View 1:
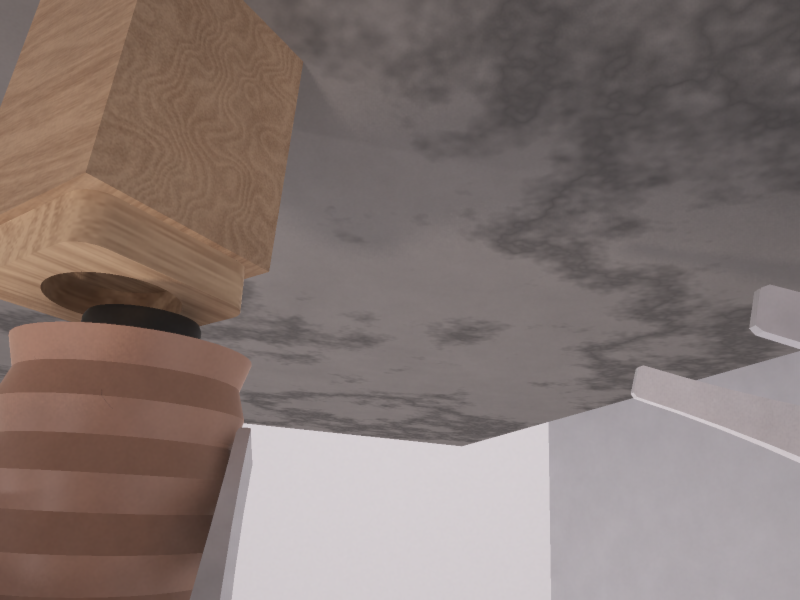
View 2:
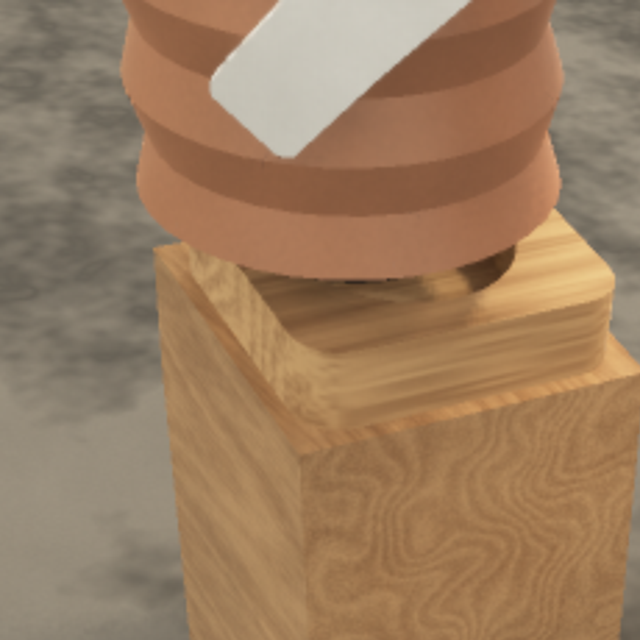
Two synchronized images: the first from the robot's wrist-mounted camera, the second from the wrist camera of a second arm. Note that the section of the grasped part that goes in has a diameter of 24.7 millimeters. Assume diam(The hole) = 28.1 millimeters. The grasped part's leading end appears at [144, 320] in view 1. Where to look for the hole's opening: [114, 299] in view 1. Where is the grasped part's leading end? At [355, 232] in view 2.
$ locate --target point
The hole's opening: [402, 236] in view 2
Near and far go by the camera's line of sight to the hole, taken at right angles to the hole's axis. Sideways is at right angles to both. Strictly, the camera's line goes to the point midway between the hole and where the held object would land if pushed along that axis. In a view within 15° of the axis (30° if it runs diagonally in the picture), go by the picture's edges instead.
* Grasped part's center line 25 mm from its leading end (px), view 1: [122, 434]
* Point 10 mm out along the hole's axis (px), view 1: [105, 343]
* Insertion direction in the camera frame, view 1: [0.00, -0.92, 0.39]
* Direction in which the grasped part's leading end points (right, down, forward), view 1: [0.05, -0.95, 0.32]
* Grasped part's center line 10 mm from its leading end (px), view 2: [350, 154]
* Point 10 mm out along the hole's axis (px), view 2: [405, 162]
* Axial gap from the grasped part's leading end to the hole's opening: 2.9 mm
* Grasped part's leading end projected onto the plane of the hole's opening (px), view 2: [354, 253]
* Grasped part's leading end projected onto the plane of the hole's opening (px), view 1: [146, 308]

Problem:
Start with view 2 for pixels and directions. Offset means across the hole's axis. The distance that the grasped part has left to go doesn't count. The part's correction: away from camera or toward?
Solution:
Away from the camera.

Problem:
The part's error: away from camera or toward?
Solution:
Toward the camera.

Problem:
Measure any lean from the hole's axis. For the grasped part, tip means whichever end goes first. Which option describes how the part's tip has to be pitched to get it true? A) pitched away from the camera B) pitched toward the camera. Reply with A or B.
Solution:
A

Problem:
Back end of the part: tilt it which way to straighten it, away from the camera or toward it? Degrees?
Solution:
Toward the camera, 3°

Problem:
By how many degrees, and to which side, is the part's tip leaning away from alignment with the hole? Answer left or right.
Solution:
4 degrees, right

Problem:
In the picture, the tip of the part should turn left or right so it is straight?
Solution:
left

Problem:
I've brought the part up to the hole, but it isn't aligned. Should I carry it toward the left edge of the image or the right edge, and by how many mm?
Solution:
The right edge, 5.6 mm

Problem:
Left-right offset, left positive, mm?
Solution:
5.6 mm

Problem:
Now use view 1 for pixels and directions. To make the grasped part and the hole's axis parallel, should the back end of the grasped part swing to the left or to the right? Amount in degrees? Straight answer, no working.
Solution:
1 degree right
